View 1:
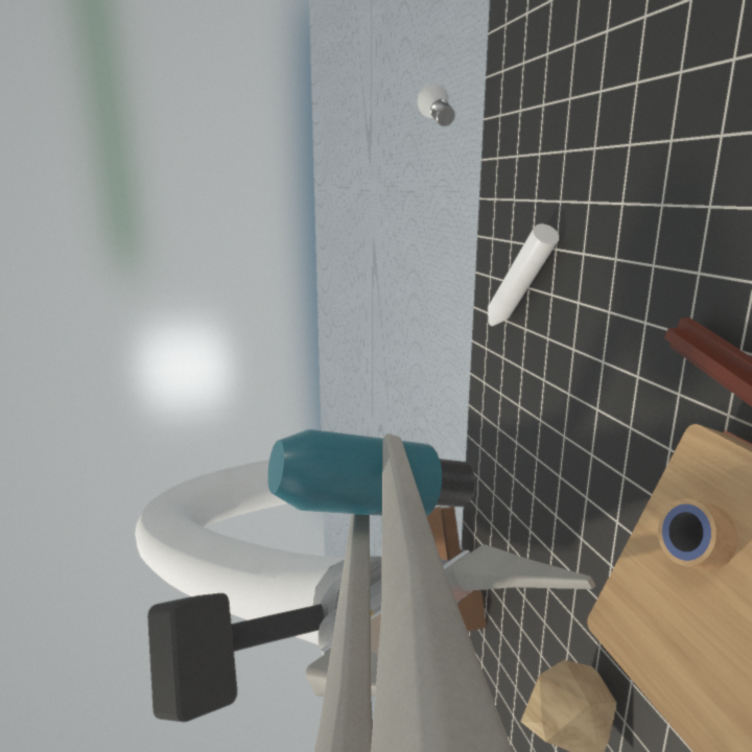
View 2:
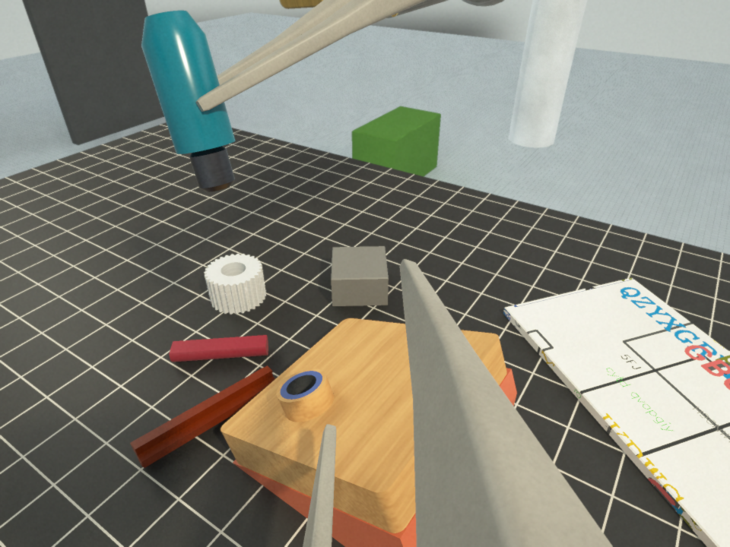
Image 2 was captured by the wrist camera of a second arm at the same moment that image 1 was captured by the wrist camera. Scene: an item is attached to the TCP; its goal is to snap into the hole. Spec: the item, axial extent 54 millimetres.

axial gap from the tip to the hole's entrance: 84 mm
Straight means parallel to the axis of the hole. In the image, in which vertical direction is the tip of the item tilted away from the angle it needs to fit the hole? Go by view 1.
Up
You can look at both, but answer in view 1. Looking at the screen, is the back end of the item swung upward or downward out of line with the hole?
downward
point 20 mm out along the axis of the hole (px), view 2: (283, 343)
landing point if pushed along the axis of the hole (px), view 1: (684, 533)
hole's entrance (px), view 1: (685, 531)
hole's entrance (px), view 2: (301, 384)
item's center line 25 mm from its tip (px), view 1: (384, 476)
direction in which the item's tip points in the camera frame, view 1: [0.90, 0.15, 0.41]
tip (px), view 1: (466, 484)
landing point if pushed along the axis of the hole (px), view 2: (302, 385)
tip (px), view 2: (218, 188)
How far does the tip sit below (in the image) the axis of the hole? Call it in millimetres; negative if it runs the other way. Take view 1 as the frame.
1
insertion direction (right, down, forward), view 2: [0.29, 0.88, 0.37]
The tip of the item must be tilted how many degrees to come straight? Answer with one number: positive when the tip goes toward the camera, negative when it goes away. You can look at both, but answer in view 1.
+2°
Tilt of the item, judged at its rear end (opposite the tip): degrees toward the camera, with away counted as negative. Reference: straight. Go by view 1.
2°
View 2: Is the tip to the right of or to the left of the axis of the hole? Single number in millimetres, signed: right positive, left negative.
0
